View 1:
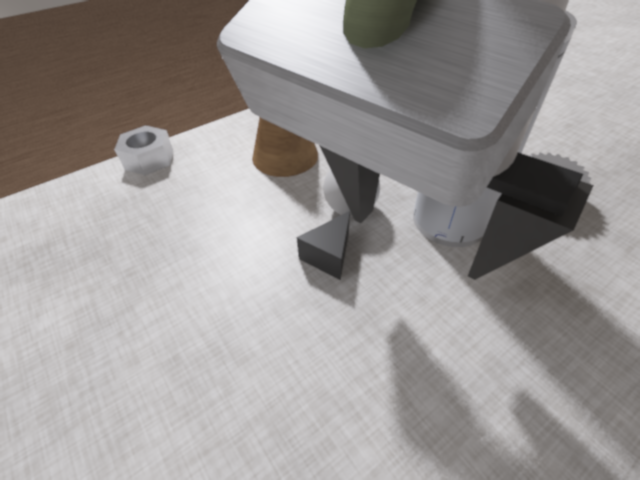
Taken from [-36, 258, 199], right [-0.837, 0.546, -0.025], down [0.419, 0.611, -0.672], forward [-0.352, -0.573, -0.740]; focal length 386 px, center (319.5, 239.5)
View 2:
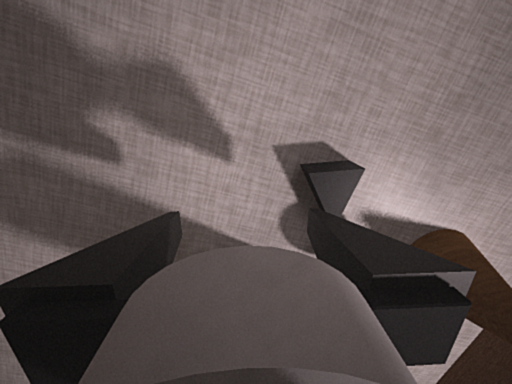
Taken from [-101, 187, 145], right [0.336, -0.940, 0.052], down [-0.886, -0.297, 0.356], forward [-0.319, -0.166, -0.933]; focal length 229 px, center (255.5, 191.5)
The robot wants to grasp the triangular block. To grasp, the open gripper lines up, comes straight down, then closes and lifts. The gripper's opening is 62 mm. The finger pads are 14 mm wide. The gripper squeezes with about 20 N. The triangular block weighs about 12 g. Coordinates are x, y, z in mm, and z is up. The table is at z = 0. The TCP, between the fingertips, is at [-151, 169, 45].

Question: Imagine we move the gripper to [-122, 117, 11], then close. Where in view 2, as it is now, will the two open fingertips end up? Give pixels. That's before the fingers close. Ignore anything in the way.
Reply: [288, 178] and [385, 177]

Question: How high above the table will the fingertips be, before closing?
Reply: 11 mm

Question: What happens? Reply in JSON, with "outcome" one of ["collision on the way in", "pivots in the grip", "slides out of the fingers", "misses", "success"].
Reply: {"outcome": "success"}

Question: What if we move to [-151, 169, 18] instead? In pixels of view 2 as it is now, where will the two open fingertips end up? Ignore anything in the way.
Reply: [192, 201] and [295, 199]

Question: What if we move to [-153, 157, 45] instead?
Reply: [204, 232] and [327, 229]

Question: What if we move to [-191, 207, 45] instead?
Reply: [89, 268] and [211, 264]
